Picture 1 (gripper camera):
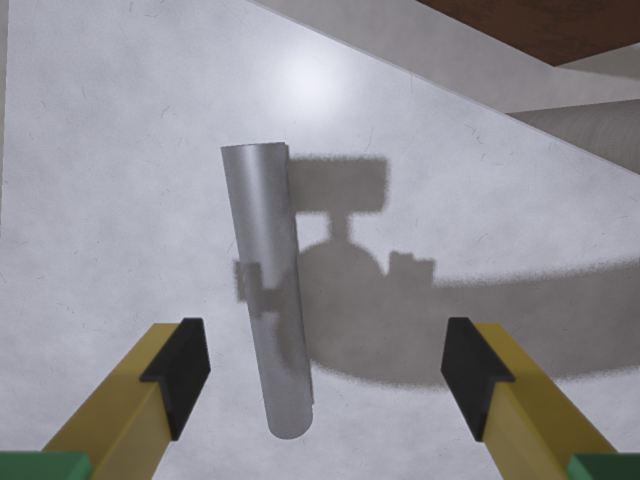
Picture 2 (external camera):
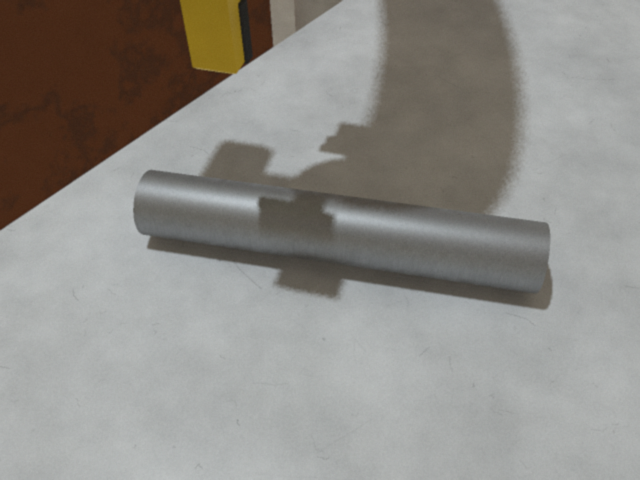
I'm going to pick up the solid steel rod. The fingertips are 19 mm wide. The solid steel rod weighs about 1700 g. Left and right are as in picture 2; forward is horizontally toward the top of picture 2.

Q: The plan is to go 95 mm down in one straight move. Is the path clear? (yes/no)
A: no
